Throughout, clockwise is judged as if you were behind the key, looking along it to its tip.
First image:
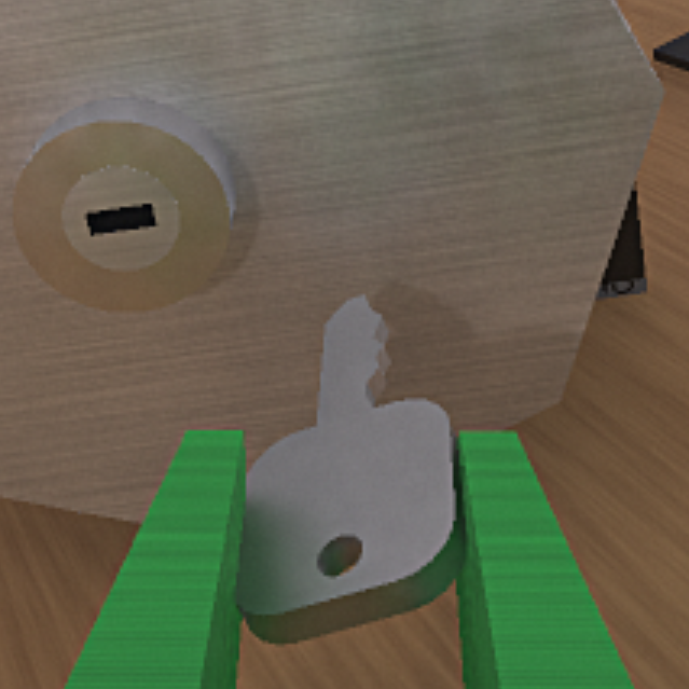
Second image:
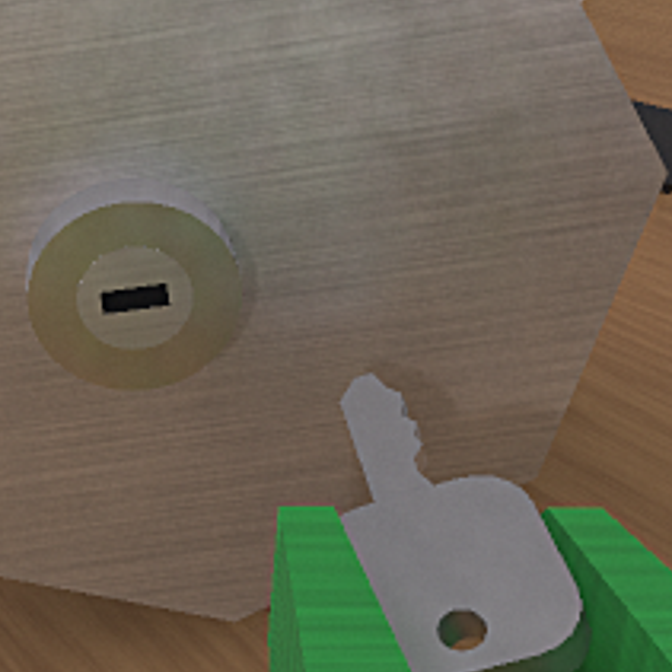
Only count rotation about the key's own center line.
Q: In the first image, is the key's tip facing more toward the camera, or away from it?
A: Away

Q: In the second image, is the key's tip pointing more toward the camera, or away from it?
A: Away

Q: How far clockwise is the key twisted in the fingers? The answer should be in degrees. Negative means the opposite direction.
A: -22
